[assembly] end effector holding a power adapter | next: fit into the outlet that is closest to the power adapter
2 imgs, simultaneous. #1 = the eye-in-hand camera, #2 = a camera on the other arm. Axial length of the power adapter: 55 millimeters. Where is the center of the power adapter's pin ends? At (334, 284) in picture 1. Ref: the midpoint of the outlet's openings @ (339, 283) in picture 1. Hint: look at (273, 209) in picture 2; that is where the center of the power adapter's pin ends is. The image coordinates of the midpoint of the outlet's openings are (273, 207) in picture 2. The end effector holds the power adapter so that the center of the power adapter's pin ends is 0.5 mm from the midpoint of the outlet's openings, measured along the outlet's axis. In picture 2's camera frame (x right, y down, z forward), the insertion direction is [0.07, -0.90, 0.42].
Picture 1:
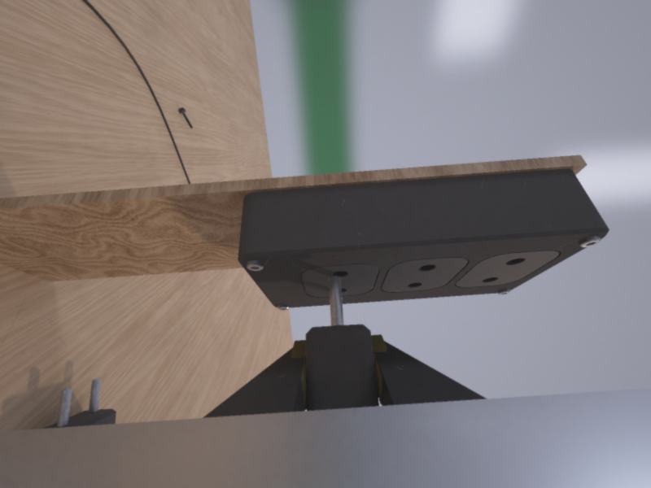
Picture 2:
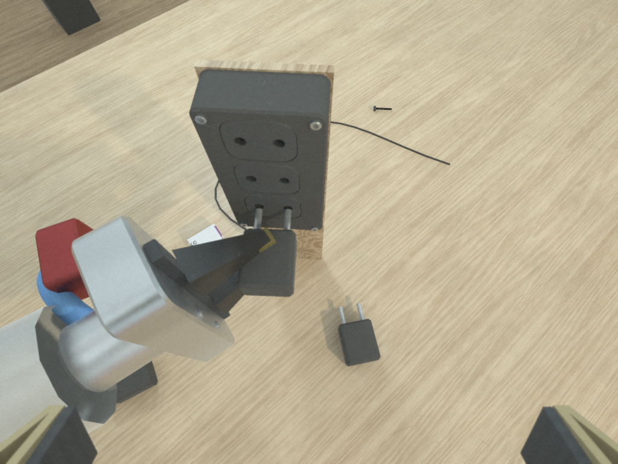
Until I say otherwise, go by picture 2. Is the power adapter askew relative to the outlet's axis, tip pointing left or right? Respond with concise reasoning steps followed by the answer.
Tip at (273, 209)
50 mm back along its center line: (266, 283)
If it were straight, that would be at (263, 283)
The difference has a component of 2.8 px right
At about 1.69 px/mm, that's 2.8 / 1.69 = 1.7 mm
Its rear end leans asin(1.7 / 50) = 2° that way, so its tip points left
Final answer: Left

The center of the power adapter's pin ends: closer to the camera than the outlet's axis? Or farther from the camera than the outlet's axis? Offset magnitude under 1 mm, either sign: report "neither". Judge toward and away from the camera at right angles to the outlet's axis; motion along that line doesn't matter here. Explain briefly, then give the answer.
Picture 2: tip at (273, 209), outlet at (273, 207)
Picture 1: tip at (334, 284), outlet at (339, 283)
Let g be the gap along the axis, d the offset away from picture 2's camera, and s the offset to the right in picture 2
s ≈ 0.4 mm
In picture 2 it looks 1.3 mm out along the axis: 0.88 g + 0.47 d = 1.3
In picture 1 it looks -1.9 mm across the axis (right is positive): -0.98 d - 0.2 s = -1.9
Solving: g = 0.5 mm, d = 1.9 mm
Final answer: Farther

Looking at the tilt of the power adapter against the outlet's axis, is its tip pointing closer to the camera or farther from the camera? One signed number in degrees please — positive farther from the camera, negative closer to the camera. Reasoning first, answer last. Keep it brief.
If it were straight, the power adapter would be seen about 62° from end-on
It's seen about 63° from end-on
Its rear end leans 63 - 62 = 1° farther from the camera, so its tip points closer to the camera
Final answer: -1
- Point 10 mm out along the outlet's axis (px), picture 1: (341, 308)
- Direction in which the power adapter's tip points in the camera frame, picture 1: [-0.05, -0.90, 0.44]
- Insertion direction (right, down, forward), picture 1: [-0.06, -0.88, 0.46]
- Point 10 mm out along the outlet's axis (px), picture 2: (271, 221)
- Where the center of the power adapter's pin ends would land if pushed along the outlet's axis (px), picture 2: (273, 208)
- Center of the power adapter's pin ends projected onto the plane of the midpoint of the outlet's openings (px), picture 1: (334, 283)
